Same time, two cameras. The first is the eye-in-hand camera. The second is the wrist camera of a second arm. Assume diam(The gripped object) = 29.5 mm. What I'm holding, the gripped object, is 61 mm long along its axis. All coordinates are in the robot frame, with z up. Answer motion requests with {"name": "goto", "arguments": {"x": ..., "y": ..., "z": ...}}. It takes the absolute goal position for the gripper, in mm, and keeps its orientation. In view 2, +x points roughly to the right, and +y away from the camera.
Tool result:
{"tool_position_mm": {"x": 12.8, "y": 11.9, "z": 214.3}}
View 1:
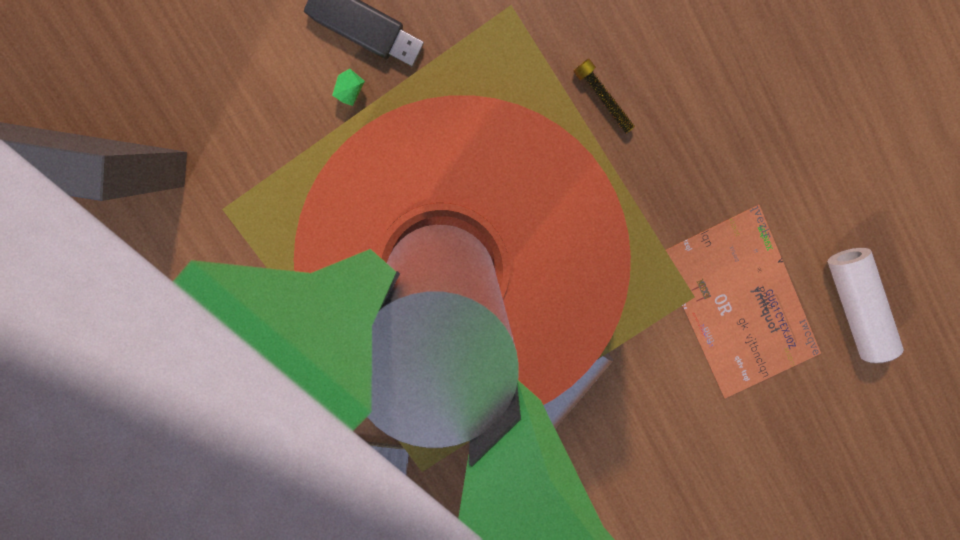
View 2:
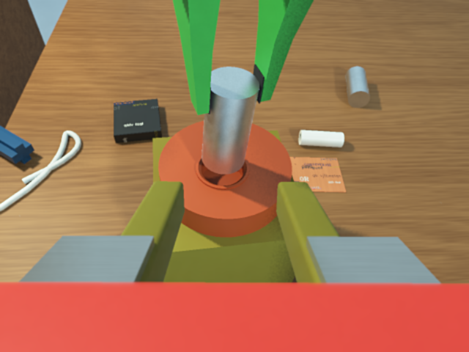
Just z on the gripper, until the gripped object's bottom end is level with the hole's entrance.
{"name": "goto", "arguments": {"x": 12.8, "y": 11.9, "z": 204.5}}
